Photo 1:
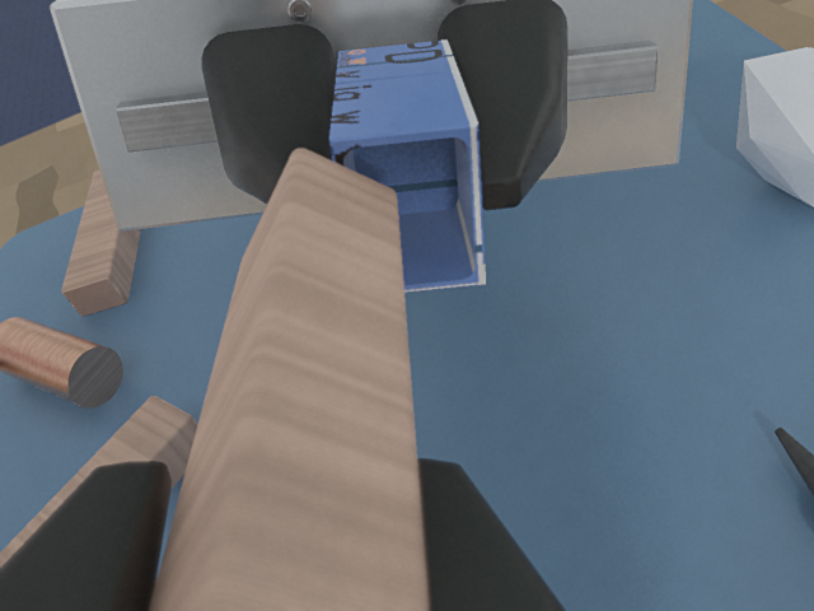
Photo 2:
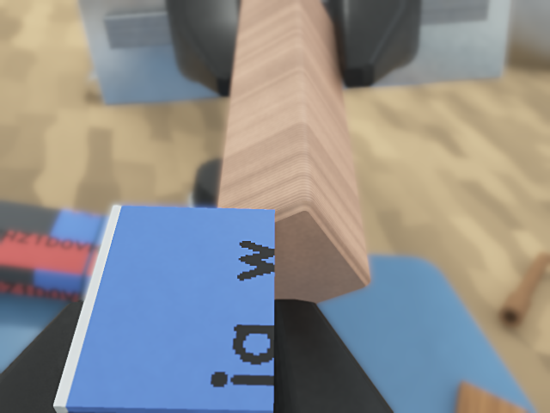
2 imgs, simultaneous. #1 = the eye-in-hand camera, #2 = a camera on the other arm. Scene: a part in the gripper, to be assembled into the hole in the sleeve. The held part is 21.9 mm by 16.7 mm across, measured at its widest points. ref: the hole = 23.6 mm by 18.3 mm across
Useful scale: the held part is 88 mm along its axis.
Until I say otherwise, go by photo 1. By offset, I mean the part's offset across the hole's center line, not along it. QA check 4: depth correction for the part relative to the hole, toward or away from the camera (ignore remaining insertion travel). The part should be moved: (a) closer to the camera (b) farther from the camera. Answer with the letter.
a
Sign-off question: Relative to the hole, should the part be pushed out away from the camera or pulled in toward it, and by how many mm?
In toward the camera, 1.6 mm
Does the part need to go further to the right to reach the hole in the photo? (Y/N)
Y
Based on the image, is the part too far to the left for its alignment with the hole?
Yes
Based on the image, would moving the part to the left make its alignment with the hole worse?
Yes
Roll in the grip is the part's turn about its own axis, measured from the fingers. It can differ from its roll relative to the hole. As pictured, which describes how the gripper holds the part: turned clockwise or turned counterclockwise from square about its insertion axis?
It's held turned clockwise from square.
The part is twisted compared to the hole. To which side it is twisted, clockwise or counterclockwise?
Clockwise
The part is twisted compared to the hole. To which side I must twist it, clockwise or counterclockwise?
Counterclockwise
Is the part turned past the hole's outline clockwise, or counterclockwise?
clockwise
